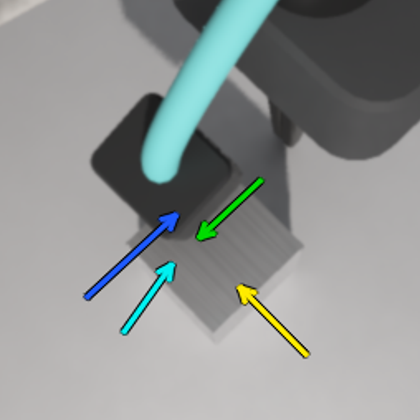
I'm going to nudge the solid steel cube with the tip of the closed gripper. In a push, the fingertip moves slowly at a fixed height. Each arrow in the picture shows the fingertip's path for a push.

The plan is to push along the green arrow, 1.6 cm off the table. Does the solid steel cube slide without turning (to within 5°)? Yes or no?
No
